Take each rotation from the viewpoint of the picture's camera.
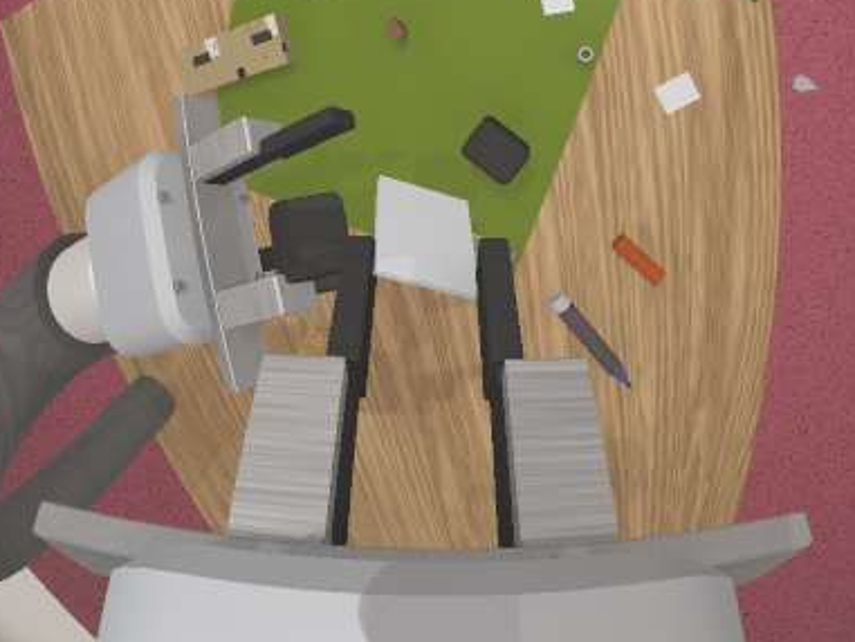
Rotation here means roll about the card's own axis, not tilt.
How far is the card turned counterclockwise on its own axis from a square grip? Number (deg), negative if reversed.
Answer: -22
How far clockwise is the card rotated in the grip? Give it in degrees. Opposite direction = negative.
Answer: +22
